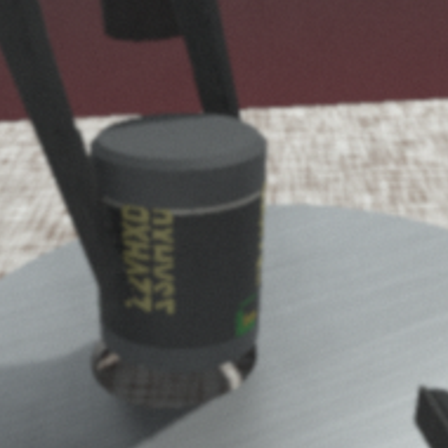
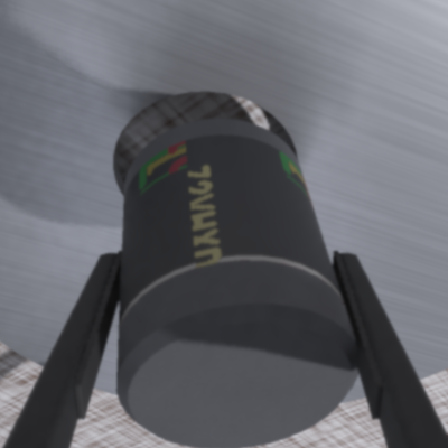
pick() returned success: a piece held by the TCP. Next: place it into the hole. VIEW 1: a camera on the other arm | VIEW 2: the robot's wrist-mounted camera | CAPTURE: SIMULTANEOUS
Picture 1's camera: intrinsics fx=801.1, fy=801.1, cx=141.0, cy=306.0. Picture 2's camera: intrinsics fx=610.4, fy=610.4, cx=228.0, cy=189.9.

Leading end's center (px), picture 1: [179, 334]
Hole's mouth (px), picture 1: [173, 353]
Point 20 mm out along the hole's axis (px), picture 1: [167, 291]
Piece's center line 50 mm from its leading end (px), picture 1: [178, 153]
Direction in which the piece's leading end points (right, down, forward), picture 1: [0.03, 0.88, 0.47]
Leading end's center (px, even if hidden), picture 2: [213, 188]
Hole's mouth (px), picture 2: [205, 171]
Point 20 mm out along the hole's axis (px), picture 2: [203, 228]
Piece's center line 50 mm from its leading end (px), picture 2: [238, 368]
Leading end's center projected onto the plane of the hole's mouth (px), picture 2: [214, 173]
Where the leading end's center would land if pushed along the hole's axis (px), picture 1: [180, 351]
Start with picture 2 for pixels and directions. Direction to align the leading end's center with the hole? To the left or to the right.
Left
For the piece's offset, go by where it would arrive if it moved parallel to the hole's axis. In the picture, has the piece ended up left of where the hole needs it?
No
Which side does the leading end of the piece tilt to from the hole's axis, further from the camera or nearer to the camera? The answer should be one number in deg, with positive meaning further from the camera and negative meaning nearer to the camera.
1
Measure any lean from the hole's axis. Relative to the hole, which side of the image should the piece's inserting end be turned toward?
Right
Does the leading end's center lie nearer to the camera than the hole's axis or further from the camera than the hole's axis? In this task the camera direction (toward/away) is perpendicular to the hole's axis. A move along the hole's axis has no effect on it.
Further
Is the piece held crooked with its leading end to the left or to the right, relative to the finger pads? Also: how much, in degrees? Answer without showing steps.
Left, 6°
